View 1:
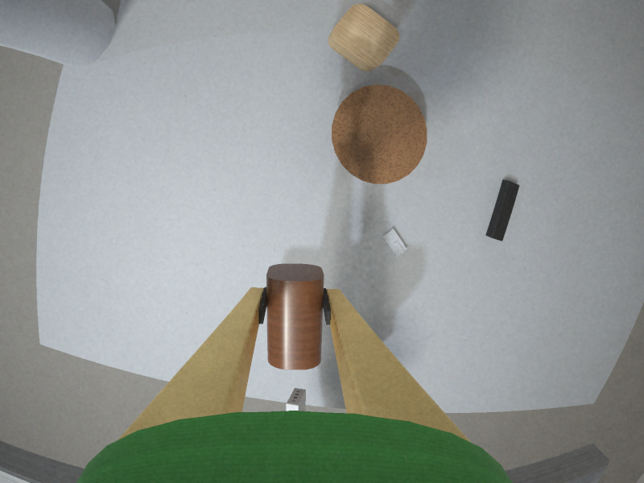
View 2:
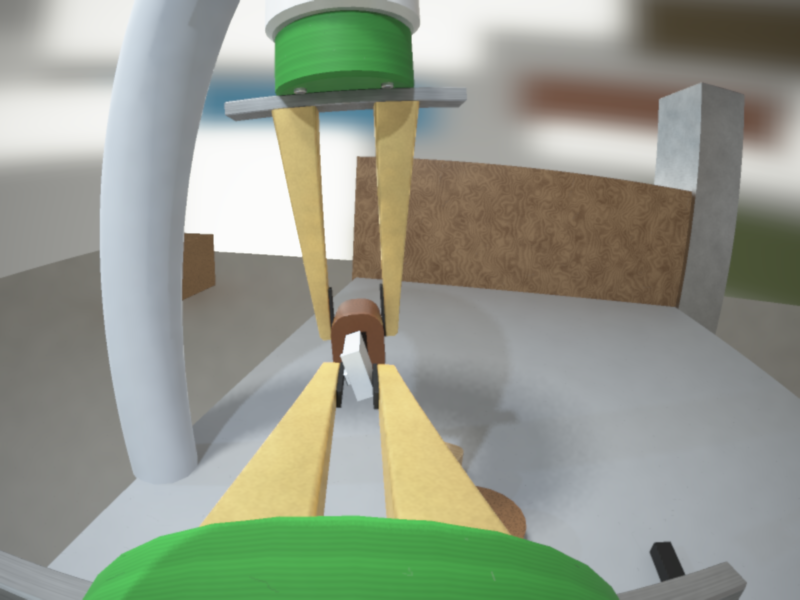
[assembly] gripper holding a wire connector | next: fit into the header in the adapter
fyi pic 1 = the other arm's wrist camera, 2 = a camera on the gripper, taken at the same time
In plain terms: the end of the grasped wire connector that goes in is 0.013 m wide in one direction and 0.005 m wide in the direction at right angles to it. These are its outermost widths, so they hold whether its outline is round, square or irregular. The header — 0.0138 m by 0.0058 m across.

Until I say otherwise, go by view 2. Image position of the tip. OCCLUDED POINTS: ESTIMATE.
(359, 350)

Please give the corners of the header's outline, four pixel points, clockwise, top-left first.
(351, 332), (366, 331), (368, 365), (354, 366)

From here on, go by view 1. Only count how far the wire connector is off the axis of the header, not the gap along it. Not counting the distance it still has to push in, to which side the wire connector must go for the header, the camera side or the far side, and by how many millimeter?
To the far side, 4.7 mm.

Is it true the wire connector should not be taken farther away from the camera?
No

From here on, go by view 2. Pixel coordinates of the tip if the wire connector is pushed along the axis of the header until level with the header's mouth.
(359, 337)

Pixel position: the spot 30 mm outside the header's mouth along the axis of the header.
(359, 374)

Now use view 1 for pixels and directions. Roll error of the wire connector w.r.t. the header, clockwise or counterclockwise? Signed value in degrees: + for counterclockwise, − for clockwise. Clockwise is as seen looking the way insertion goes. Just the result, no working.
+15

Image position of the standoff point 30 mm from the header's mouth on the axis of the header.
(296, 412)

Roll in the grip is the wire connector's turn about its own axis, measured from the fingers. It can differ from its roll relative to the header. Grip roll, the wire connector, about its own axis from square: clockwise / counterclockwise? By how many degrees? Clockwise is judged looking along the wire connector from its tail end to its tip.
Counterclockwise, 21°

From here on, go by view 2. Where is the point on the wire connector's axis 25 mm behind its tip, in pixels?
(358, 372)

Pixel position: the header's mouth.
(360, 349)

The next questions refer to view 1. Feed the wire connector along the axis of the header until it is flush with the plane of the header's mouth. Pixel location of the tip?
(296, 358)

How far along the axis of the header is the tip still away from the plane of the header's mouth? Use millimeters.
17.7 mm

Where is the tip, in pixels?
(296, 396)

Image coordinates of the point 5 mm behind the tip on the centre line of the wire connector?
(296, 405)

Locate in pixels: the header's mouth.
(296, 353)

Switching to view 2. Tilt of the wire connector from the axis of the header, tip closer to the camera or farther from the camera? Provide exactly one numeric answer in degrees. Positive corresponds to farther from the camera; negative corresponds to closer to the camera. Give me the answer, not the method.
+1
